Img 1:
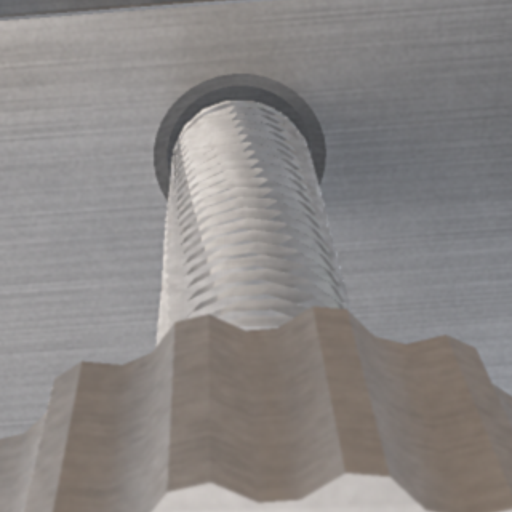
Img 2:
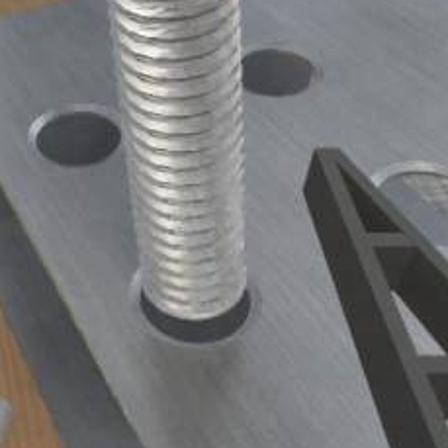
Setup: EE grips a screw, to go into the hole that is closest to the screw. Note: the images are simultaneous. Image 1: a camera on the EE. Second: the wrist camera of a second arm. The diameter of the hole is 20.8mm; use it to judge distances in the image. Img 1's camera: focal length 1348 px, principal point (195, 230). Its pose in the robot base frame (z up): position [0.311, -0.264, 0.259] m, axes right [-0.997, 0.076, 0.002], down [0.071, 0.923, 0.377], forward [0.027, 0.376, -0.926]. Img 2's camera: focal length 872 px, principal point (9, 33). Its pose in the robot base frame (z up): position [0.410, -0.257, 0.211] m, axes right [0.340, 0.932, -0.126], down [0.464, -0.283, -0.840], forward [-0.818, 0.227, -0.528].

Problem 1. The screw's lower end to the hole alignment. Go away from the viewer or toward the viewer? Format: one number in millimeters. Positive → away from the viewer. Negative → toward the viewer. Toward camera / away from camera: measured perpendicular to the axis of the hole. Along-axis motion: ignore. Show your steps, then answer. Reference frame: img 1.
Img 1: leading end at (240, 165), hole at (239, 157)
Img 2: leading end at (193, 279), hole at (194, 294)
Let g be the gap along the axis, d the offset away from img 1's camera, and s the offset to the right in img 1
s ≈ 0.0 mm
In img 1 it looks 1.2 mm out along the axis: 0.33 g + 0.94 d = 1.2
In img 2 it looks 2.7 mm out along the axis: 0.65 g + 0.39 d + 0.65 s = 2.7
Solving: g = 4.3 mm, d = -0.2 mm
Answer: 0.2

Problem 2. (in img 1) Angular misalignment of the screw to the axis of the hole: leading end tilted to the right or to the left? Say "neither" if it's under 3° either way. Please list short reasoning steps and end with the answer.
Leading end at (240, 165)
50 mm back along its center line: (253, 305)
If it were straight, that would be at (256, 322)
The difference has a component of 1.0 px to the left
At about 9.46 px/mm, that's 1.0 / 9.46 = 0.1 mm
Its tail end leans asin(0.1 / 50) = 0° that way
Answer: neither

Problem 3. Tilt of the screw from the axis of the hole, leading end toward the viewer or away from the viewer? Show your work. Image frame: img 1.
If it were straight, the screw would be seen about 20° from end-on
It's seen about 17° from end-on
Its tail end leans 20 - 17 = 3° toward the viewer, so its leading end points away from the viewer
Answer: away
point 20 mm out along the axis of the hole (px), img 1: (244, 207)
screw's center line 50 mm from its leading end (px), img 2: (177, 65)
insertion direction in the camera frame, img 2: [0.13, 0.84, 0.53]
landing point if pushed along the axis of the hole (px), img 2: (193, 295)
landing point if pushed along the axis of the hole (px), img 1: (239, 156)

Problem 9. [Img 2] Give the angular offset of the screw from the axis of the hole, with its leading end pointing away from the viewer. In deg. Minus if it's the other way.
1
